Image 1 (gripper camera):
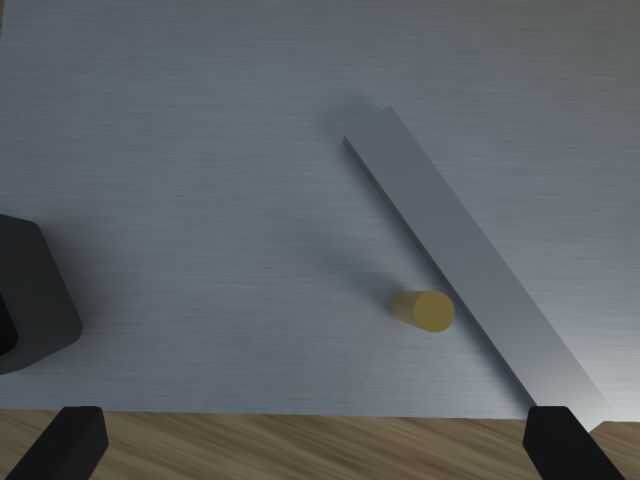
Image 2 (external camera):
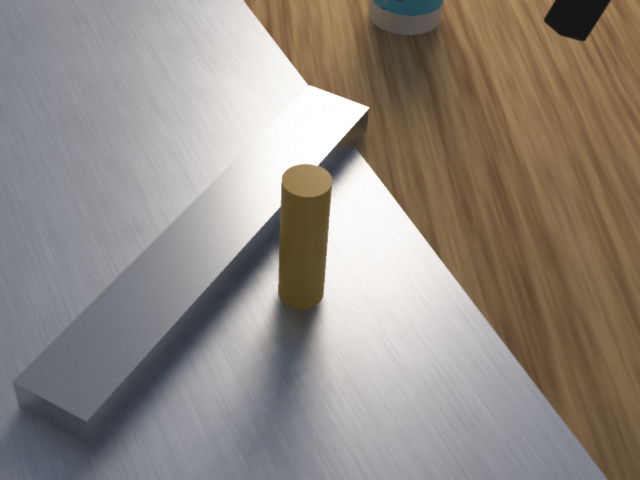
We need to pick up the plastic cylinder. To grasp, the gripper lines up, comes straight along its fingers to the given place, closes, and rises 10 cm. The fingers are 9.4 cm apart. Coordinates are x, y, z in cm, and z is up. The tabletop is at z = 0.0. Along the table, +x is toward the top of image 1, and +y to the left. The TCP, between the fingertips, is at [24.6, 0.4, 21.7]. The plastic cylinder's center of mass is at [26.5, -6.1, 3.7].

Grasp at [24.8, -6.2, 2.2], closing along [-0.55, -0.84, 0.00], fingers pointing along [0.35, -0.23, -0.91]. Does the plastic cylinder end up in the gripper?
No.
